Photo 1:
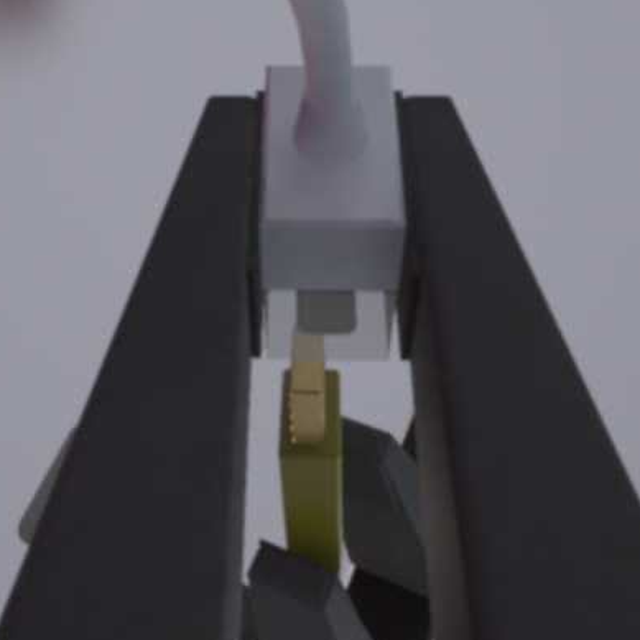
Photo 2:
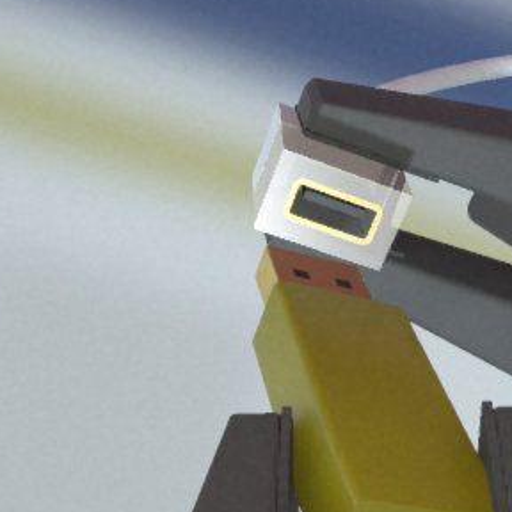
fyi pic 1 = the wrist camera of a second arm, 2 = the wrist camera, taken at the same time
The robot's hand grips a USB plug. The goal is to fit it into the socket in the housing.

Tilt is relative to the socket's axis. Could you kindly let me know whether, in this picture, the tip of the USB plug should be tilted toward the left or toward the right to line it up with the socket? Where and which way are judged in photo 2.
The tip should be tilted toward the right.

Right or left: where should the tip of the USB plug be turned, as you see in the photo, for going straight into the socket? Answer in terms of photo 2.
right

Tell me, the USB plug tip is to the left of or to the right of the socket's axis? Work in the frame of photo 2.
Left

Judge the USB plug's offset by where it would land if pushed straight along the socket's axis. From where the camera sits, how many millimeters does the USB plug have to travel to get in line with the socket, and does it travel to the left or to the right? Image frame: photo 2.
4.8 mm, to the right

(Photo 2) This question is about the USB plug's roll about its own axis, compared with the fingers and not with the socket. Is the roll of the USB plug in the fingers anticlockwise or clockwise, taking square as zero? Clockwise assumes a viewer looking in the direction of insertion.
Clockwise

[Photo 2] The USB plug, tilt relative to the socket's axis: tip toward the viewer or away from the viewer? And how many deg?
Toward, 7 degrees

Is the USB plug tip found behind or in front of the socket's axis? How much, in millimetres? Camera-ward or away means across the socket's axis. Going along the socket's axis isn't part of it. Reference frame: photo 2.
In front, 5.0 mm

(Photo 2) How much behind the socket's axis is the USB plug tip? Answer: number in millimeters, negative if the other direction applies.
-5.0
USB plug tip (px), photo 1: [307, 356]
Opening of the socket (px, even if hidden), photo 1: [325, 278]
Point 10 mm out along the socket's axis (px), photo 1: [324, 325]
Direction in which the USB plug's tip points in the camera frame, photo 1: [-0.07, -0.80, -0.59]
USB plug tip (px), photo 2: [306, 270]
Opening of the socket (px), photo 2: [333, 212]
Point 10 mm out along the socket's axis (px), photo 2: [338, 238]
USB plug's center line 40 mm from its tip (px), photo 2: [394, 489]
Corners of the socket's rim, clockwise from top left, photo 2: [299, 183], [377, 211], [365, 240], [288, 213]
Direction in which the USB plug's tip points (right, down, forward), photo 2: [-0.23, -0.61, 0.76]
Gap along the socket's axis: 29.7 mm
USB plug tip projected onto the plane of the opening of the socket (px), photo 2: [295, 185]
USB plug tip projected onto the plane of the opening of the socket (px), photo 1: [308, 231]

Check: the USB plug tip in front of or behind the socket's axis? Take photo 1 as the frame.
Behind

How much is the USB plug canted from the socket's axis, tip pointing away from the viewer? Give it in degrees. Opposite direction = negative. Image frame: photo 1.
10
